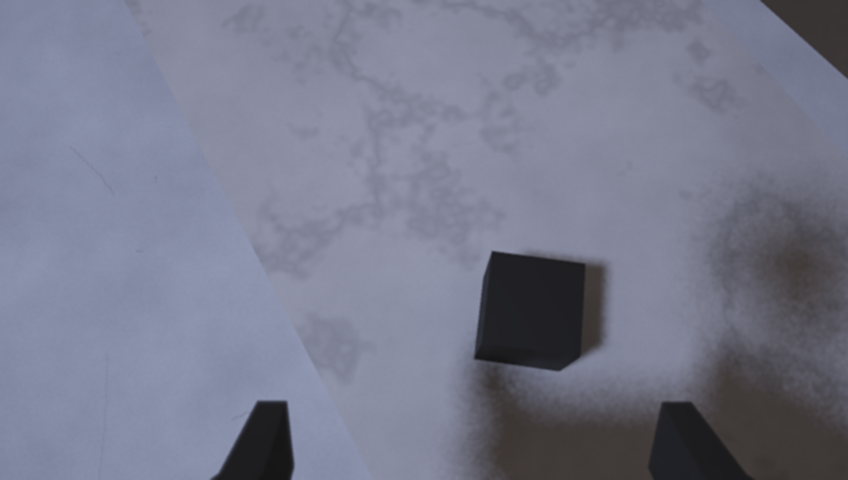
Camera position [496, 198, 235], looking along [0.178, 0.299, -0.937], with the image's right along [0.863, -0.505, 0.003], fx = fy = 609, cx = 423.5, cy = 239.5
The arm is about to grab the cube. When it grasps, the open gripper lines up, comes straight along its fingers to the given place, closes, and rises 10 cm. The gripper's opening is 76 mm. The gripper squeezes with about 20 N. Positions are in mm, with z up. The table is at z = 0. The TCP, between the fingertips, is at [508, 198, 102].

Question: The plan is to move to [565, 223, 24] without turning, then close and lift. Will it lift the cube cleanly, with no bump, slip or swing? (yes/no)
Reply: yes

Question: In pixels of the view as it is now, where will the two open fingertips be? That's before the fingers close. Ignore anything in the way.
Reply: [447, 299] and [659, 300]

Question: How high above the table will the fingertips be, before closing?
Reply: 24 mm

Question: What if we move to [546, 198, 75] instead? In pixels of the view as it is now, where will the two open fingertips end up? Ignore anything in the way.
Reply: [440, 364] and [731, 364]

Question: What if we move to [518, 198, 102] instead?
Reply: [331, 411] and [689, 412]

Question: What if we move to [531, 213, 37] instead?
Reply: [374, 366] and [609, 367]

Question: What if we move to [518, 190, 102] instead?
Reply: [349, 442] and [714, 443]
